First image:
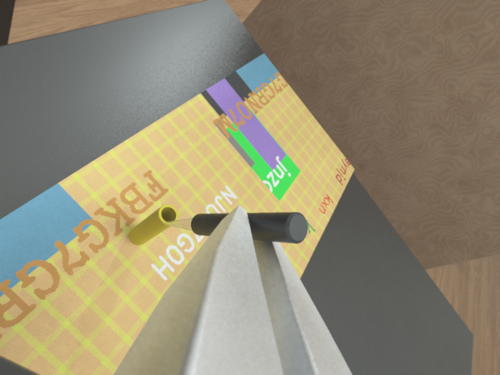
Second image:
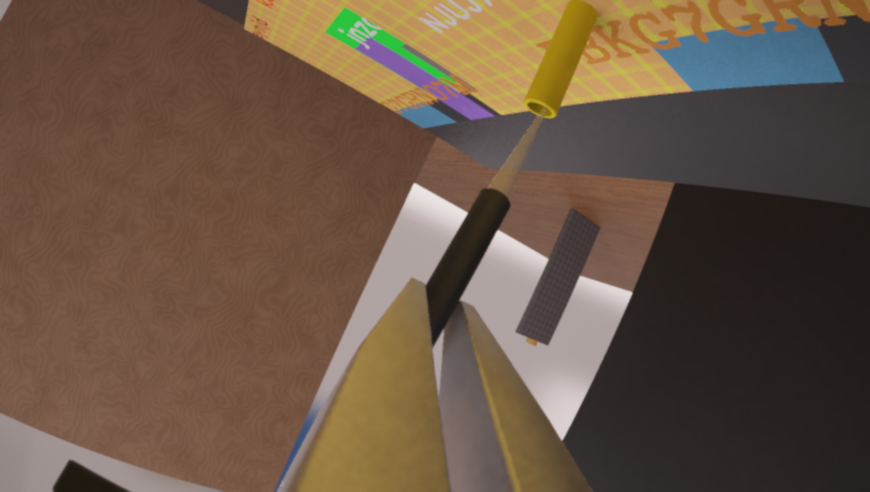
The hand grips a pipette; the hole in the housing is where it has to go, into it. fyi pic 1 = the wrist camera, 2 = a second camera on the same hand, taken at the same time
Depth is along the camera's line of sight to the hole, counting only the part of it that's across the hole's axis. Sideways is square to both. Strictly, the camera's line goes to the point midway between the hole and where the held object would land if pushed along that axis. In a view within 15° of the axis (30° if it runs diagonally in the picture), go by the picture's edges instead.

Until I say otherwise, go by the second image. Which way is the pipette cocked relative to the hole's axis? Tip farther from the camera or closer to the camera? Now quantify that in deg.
Farther, 18°
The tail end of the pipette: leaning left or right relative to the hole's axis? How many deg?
Left, 4°
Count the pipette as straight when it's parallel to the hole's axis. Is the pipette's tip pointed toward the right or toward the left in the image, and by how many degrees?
Toward the right, 4°
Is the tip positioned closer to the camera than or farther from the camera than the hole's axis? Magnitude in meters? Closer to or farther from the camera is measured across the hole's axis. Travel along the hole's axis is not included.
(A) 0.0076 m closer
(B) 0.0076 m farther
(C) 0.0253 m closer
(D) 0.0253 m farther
A
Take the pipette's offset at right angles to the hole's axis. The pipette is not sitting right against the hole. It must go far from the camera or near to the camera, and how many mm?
Far from the camera, by 7.6 mm.
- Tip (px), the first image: (165, 223)
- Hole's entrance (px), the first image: (168, 214)
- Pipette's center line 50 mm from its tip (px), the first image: (205, 224)
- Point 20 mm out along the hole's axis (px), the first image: (183, 204)
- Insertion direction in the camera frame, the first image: [-0.61, 0.37, 0.70]
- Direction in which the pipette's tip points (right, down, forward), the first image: [-0.61, 0.07, 0.79]
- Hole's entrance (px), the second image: (539, 109)
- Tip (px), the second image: (544, 109)
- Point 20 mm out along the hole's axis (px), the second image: (520, 152)
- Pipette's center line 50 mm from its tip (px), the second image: (489, 210)
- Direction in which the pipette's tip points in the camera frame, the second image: [0.48, -0.81, 0.34]
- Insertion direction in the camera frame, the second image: [0.42, -0.90, 0.05]
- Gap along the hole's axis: 0.0022 m
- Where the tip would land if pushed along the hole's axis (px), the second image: (546, 104)
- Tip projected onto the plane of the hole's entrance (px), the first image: (163, 224)
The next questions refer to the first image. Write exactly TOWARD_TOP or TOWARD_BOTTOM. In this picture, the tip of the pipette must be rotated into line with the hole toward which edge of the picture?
TOWARD_BOTTOM
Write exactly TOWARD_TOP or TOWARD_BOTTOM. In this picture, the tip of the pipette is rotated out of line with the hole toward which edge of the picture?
TOWARD_TOP
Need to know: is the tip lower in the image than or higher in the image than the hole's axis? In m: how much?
Lower, 0.0033 m
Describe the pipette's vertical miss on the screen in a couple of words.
Too far down
